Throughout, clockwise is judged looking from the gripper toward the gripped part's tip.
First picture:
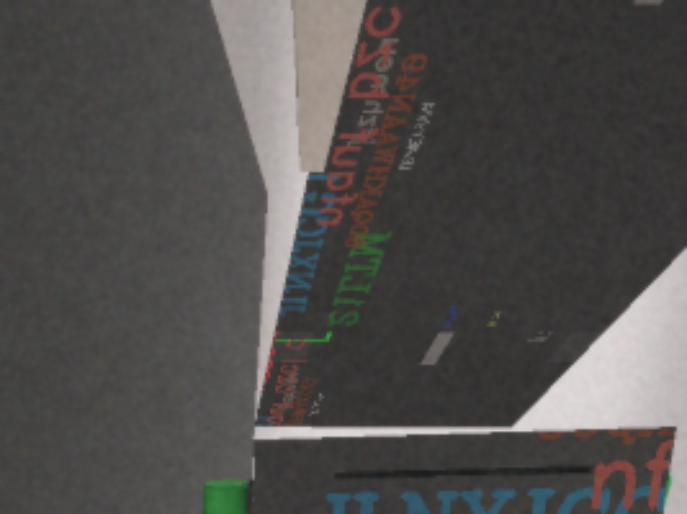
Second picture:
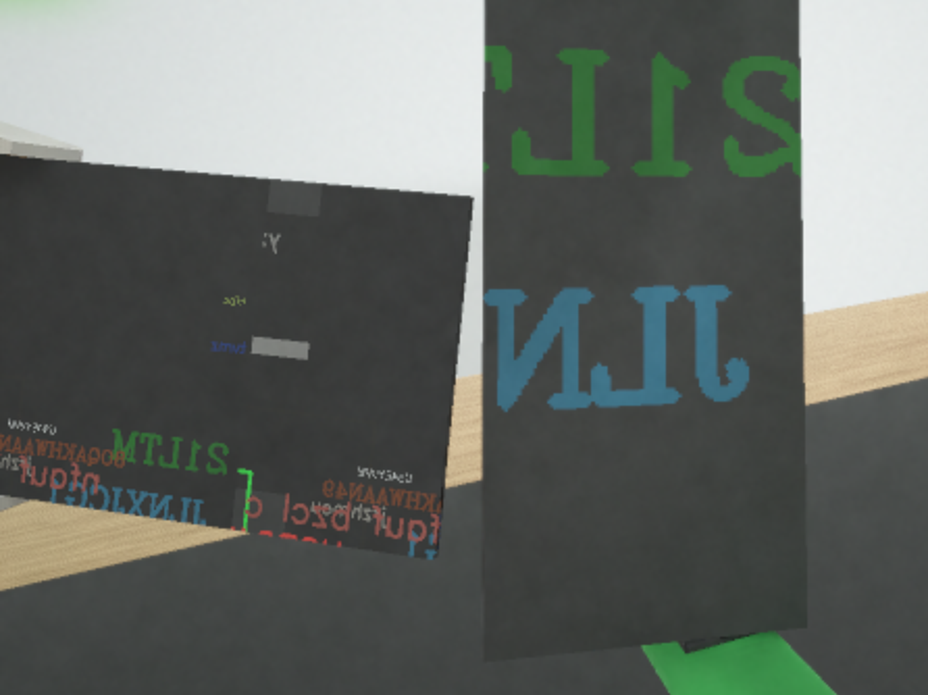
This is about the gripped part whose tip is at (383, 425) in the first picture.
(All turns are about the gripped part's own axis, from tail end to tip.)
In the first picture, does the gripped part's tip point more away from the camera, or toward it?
away
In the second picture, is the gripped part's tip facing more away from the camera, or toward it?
toward
